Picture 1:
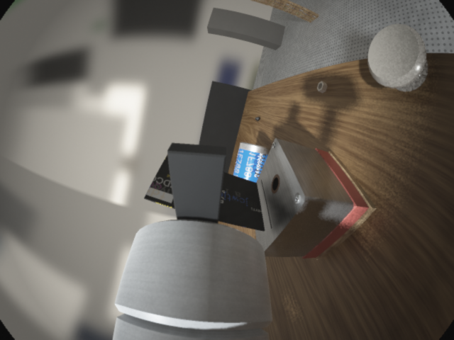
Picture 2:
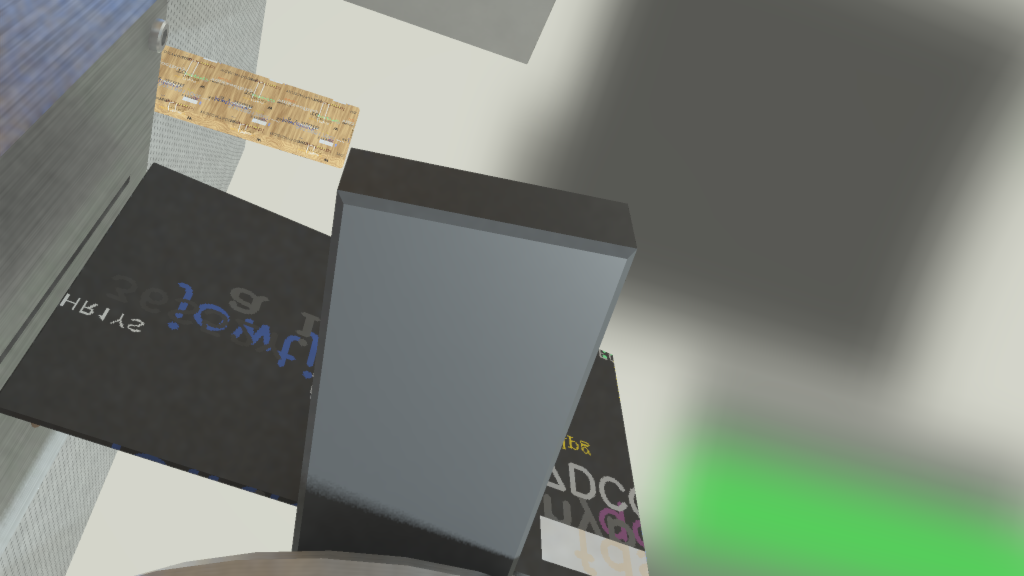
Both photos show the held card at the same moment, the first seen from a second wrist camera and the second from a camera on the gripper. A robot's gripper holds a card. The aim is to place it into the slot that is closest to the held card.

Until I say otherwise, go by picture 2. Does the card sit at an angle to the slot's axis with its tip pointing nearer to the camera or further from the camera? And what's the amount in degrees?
Nearer, 6°
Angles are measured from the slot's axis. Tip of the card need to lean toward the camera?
No
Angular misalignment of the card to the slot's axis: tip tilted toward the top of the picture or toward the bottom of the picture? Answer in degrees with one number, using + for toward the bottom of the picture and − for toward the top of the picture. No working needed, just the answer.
-6
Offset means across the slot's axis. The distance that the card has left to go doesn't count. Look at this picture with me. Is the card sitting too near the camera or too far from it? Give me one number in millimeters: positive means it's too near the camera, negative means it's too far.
+3 mm
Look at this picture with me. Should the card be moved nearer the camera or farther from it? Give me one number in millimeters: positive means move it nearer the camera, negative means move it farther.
-3 mm
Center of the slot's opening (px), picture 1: (266, 201)
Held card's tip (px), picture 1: (260, 204)
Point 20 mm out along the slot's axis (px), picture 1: (242, 197)
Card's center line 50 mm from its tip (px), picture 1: (202, 187)
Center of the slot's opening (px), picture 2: (58, 277)
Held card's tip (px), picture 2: (86, 262)
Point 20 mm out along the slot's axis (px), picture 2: (209, 316)
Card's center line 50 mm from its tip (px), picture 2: (429, 391)
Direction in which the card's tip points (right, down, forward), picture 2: [-0.88, -0.38, -0.30]
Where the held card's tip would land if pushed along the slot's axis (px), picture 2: (59, 255)
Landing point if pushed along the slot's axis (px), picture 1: (264, 204)
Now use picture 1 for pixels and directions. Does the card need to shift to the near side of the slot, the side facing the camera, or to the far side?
near
